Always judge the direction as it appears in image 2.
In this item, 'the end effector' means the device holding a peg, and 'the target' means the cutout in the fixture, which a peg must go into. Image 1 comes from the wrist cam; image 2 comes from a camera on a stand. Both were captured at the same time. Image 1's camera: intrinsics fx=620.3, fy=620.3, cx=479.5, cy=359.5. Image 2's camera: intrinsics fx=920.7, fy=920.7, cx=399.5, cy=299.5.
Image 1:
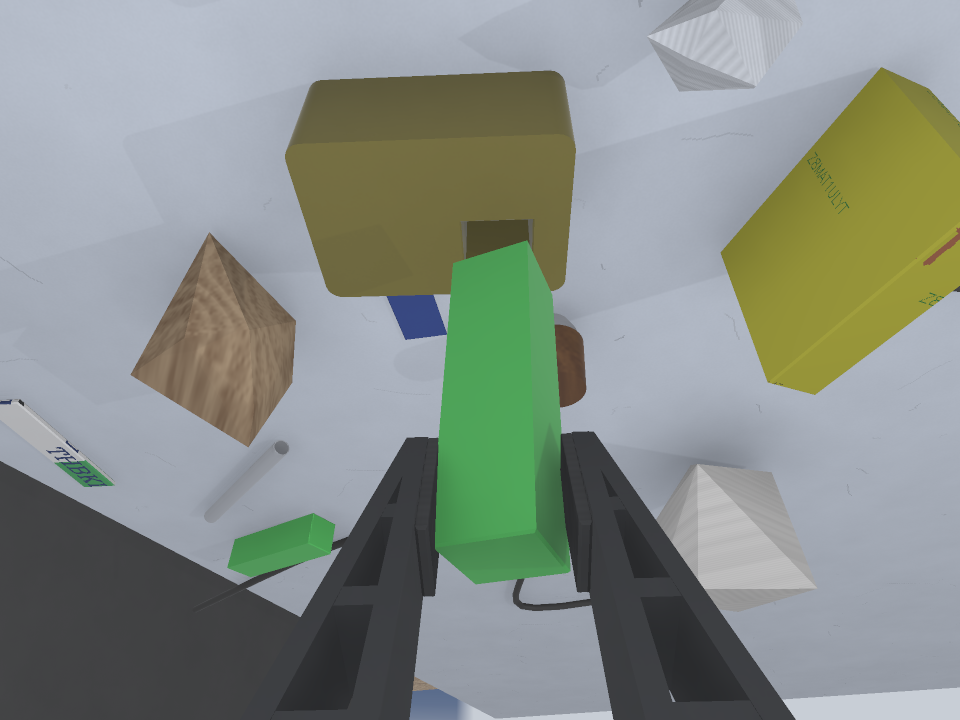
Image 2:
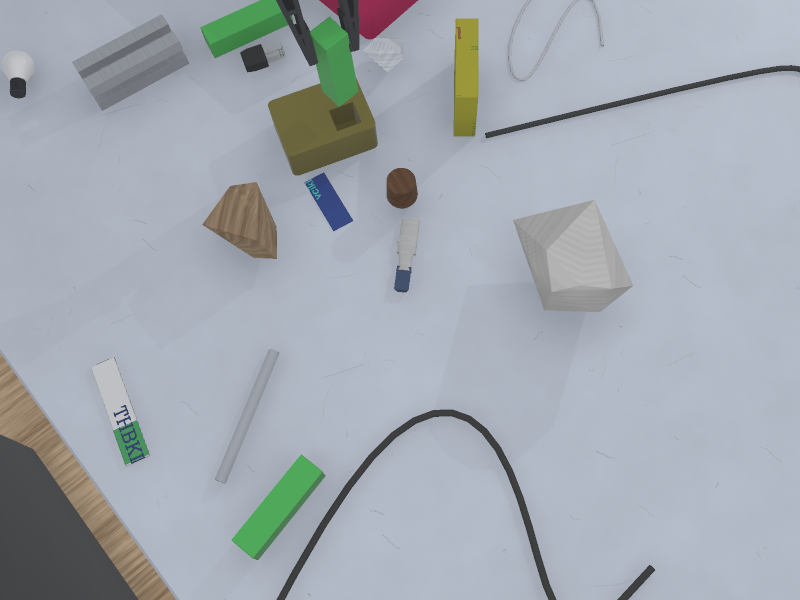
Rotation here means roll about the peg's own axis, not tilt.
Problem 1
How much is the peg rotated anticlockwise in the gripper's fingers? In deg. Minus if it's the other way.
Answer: 20

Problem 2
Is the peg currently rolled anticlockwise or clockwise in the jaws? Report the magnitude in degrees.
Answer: 20° anticlockwise
